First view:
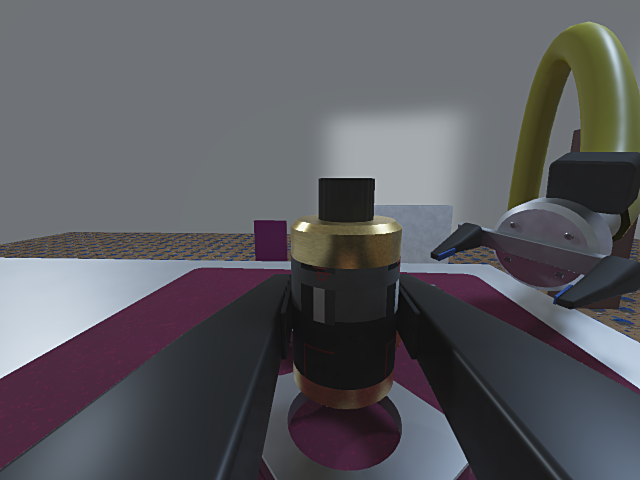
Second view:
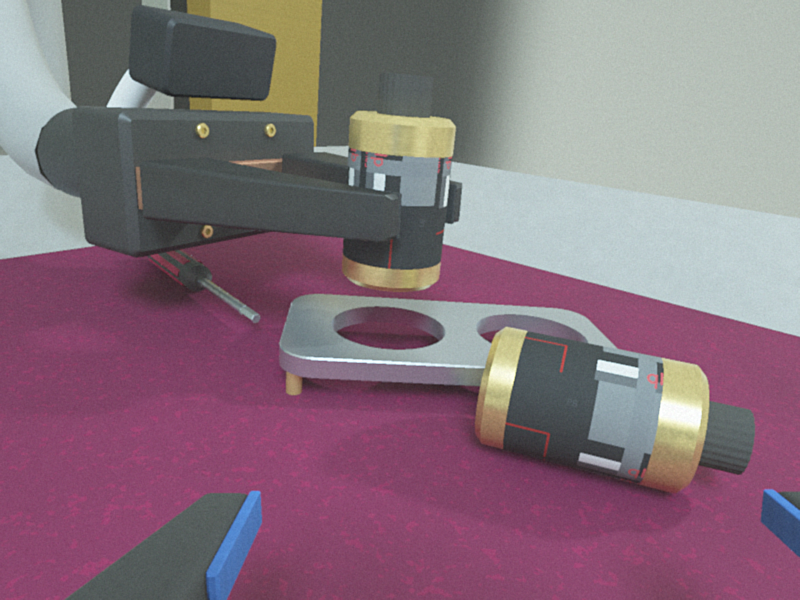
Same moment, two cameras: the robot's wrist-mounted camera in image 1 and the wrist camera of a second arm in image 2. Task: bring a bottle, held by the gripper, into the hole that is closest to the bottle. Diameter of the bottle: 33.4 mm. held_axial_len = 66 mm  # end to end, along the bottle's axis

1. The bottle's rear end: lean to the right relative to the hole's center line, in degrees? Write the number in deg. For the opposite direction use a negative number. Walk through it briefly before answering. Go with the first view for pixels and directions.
Bottom at (342, 376)
50 mm back along its center line: (345, 231)
If it were straight, that would be at (345, 231)
The difference has a component of 0.4 px to the right
At about 3.27 px/mm, that's 0.4 / 3.27 = 0.1 mm
Its rear end leans asin(0.1 / 50) = 0° that way
So: 0
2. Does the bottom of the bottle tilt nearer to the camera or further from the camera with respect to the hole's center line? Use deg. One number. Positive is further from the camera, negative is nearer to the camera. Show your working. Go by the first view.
Bottom at (342, 376)
50 mm back along its center line: (345, 231)
If it were straight, that would be at (345, 231)
The difference has a component of 0.1 px nearer to the camera
At about 0.52 px/mm, that's 0.1 / 0.52 = 0.2 mm
Its rear end leans asin(0.2 / 50) = 0° that way
So: 0
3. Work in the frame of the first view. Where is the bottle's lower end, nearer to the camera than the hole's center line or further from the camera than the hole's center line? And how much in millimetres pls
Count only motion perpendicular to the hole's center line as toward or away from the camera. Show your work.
The first view: bottom at (342, 376), hole at (343, 415)
The second view: bottom at (390, 278), hole at (388, 326)
Let g be the gap along the axis, d the offset away from the first view's camera, and s the offset to the right in the first view
s ≈ -0.7 mm
In the first view it looks 11.4 mm out along the axis: 0.74 g + 0.68 d = 11.4
In the second view it looks 16.6 mm out along the axis: 0.93 g - 0.23 d - 0.29 s = 16.6
Solving: g = 17.2 mm, d = -1.9 mm
So: 1.9 mm nearer
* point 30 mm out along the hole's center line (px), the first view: (345, 338)
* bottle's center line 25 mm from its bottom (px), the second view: (396, 206)
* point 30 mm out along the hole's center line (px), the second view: (396, 243)
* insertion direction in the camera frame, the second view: [-0.09, 0.94, 0.33]
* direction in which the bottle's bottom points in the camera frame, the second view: [-0.09, 0.94, 0.33]
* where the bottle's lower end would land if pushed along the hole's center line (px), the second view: (386, 324)
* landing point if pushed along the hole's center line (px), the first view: (341, 419)
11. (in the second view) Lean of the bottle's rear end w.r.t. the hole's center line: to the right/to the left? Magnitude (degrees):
0°
